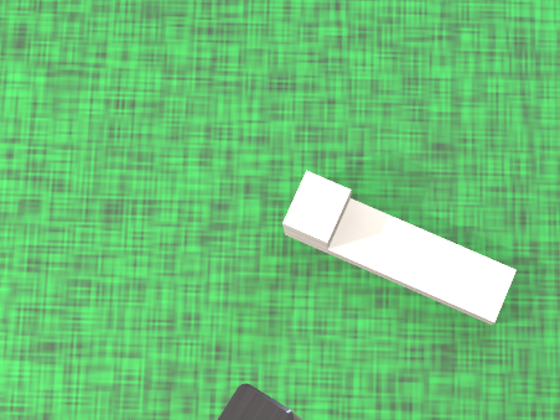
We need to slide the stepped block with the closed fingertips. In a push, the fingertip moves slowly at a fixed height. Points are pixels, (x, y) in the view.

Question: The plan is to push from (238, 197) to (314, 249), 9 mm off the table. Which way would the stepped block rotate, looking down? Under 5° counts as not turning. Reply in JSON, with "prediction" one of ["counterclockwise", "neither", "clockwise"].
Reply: {"prediction": "counterclockwise"}
